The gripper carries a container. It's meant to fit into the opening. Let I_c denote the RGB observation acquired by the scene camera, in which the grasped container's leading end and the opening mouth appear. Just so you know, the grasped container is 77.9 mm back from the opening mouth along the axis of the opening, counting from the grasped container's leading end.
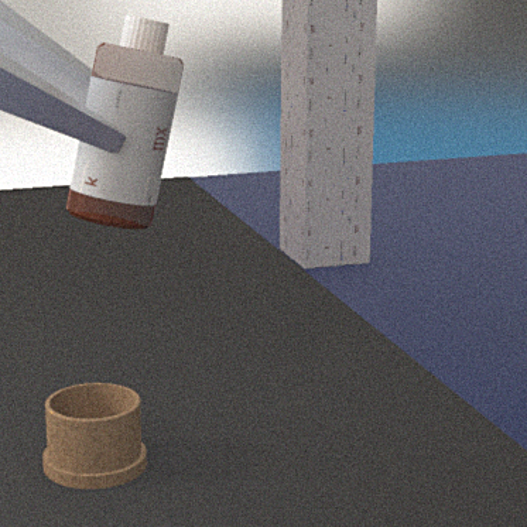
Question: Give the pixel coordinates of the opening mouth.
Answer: (93, 400)
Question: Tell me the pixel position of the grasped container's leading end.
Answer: (108, 220)
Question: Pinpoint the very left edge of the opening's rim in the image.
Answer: (49, 402)
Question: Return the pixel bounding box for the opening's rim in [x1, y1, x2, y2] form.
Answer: [49, 384, 136, 418]
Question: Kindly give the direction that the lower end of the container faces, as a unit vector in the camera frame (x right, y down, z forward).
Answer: [-0.20, 0.97, 0.14]
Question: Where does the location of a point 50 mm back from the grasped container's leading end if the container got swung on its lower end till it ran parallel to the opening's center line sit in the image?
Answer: (104, 94)
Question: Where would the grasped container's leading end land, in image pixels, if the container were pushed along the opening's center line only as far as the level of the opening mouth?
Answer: (113, 403)
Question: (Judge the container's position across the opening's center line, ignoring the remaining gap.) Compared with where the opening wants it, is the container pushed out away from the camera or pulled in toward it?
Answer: Pulled in
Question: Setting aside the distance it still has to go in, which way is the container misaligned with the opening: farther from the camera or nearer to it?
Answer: Nearer
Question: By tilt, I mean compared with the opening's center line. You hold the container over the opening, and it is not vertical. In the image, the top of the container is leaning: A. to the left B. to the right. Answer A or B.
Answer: B
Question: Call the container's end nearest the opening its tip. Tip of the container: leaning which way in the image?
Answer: Left
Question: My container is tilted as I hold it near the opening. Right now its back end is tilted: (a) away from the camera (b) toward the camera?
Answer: a
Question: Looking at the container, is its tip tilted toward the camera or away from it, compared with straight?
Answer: toward
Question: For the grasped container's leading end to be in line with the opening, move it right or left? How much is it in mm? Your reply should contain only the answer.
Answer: Left, 9 mm
